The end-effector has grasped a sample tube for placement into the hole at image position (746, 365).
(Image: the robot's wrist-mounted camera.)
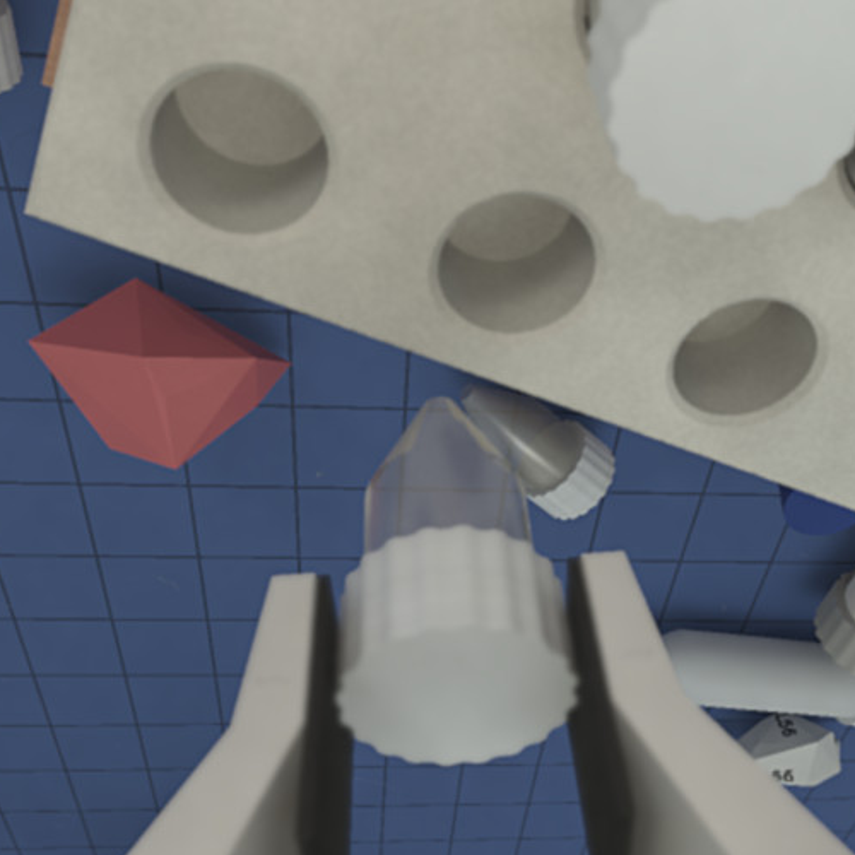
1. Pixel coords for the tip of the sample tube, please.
(439, 410)
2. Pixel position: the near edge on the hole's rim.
(739, 307)
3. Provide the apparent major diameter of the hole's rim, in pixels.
151
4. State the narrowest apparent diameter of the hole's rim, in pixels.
109
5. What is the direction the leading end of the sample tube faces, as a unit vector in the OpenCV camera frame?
[-0.06, -0.67, 0.74]
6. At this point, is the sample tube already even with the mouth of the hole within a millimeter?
No
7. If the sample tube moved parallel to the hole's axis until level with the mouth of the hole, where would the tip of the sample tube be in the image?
(437, 375)
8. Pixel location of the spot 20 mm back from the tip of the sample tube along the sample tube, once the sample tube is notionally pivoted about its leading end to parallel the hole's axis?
(447, 517)
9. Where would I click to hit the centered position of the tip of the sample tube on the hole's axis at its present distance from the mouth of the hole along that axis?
(762, 399)
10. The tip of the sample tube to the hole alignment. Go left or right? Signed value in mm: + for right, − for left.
42.4
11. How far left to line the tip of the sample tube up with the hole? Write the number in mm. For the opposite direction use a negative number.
-42.4
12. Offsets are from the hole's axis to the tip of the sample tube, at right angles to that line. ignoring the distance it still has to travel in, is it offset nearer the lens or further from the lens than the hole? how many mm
nearer the lens, 12.6 mm
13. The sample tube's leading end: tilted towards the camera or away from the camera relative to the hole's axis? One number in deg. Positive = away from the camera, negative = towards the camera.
0
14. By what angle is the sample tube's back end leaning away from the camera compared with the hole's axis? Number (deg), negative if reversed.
0
